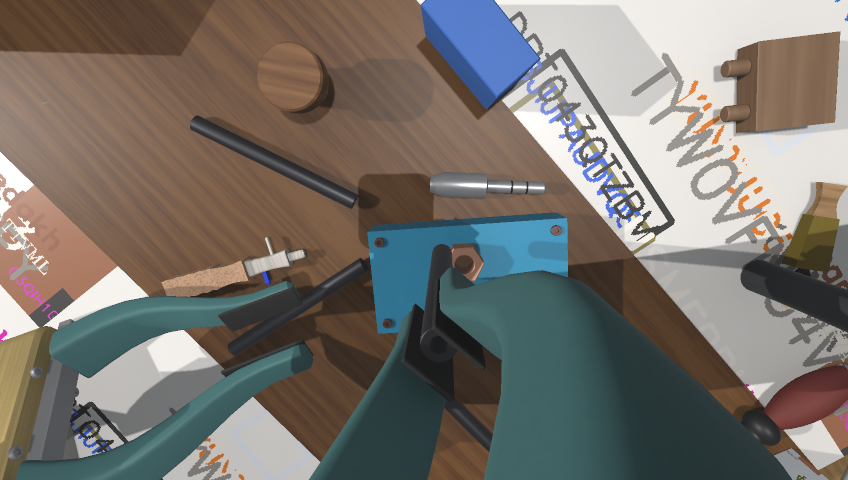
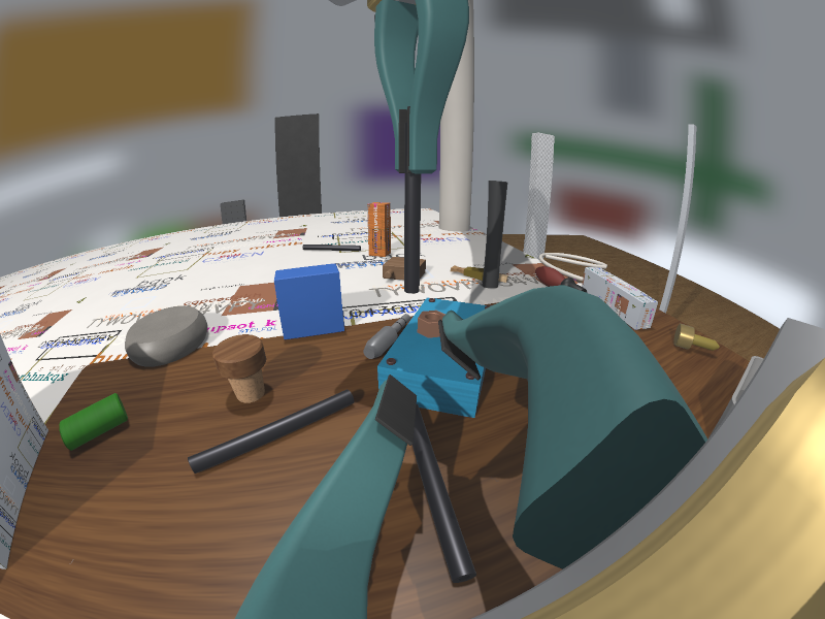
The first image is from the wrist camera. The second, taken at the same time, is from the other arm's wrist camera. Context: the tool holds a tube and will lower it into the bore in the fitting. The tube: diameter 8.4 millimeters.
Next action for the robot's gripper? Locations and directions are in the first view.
Move the tube 10.5 mm right and 9.5 mm down in the image. Then push it straight in.
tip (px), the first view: [441, 253]
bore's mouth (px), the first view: [464, 264]
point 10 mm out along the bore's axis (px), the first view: [465, 270]
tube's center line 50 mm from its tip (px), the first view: [440, 289]
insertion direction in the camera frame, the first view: [0.05, -0.19, 0.98]
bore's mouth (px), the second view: [432, 316]
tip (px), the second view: [411, 290]
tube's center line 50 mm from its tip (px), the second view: [412, 201]
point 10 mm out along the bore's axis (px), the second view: [433, 300]
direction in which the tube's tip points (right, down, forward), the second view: [-0.01, 0.91, 0.42]
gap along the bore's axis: 18.6 mm
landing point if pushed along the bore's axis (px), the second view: [411, 320]
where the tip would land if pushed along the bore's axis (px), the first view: [442, 244]
